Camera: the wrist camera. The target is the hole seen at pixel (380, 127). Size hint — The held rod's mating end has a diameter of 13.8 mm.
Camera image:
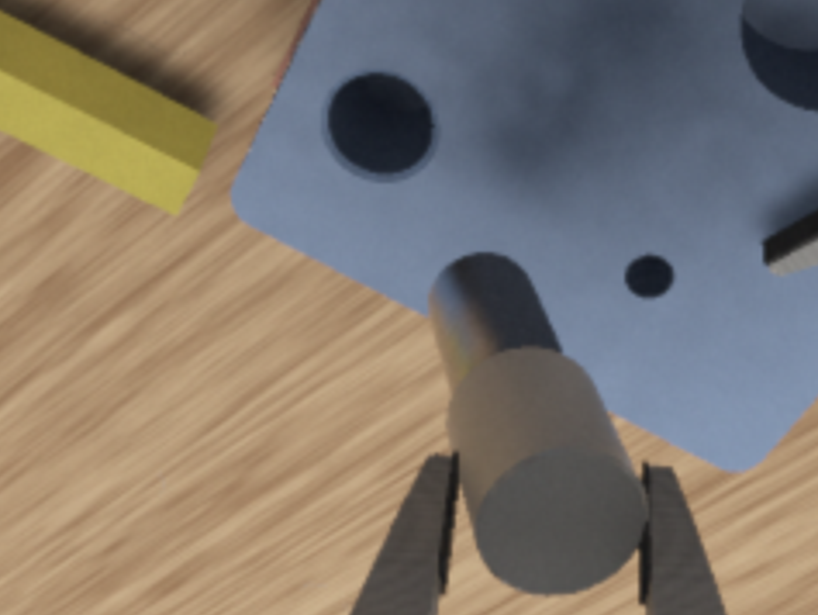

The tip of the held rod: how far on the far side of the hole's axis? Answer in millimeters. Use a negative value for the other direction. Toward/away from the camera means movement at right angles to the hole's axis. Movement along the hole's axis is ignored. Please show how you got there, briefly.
Tip at [479, 298], hole at [380, 127]
Gap along the axis ≈ 23.0 mm
Pushed straight in, it lands at [491, 214]
Its miss has a component of 57.9 px away from the camera
Scale that way ≈ 6.73 px/mm
Offset = 57.9 / 6.73 = 8.6 mm
Final answer: 8.6
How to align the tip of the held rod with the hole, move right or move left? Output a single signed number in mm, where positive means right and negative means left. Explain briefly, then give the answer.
Tip at [479, 298], hole at [380, 127]
Gap along the axis ≈ 23.0 mm
Pushed straight in, it lands at [491, 214]
Its miss has a component of 127.4 px right
Scale that way ≈ 7.37 px/mm
Offset = 127.4 / 7.37 = 17.3 mm
Final answer: -17.3
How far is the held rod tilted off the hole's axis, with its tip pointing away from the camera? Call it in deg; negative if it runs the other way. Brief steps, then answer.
Tip at [479, 298]
50 mm back along its center line: [556, 507]
If it were straight, that would be at [444, 556]
The difference has a component of 61.0 px toward the camera
At about 7.85 px/mm, that's 61.0 / 7.85 = 7.8 mm
Its back end leans asin(7.8 / 50) = 9° that way, so its tip points away from the camera
Final answer: 9
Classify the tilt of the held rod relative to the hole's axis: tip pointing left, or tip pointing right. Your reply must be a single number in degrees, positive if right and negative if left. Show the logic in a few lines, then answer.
Tip at [479, 298]
50 mm back along its center line: [556, 507]
If it were straight, that would be at [444, 556]
The difference has a component of 96.3 px right
At about 10.11 px/mm, that's 96.3 / 10.11 = 9.5 mm
Its back end leans asin(9.5 / 50) = 11° that way, so its tip points left
Final answer: -11
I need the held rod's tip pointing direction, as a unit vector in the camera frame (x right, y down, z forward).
[-0.18, -0.54, 0.82]
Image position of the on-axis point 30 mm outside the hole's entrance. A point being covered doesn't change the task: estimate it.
[347, 234]
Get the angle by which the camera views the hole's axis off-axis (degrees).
25°
